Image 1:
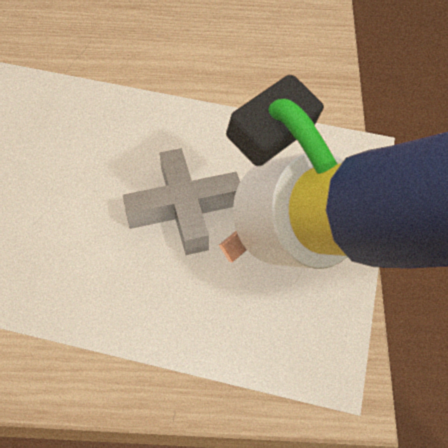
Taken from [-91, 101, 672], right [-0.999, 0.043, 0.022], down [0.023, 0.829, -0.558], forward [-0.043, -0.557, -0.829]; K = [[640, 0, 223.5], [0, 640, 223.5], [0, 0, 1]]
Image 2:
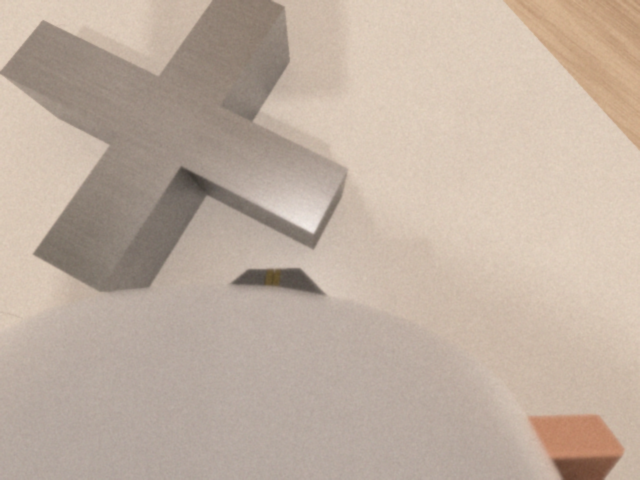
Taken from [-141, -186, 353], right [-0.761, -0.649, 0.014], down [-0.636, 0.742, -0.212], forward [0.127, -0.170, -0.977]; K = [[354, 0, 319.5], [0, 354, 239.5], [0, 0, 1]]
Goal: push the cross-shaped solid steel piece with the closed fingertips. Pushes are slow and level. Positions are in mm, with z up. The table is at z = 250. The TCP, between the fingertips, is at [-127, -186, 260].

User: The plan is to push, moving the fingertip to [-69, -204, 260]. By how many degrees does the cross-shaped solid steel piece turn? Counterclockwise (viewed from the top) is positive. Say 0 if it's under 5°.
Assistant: 0

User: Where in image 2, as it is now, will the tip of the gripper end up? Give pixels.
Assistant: [166, 105]

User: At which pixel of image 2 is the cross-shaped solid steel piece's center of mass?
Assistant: [184, 140]
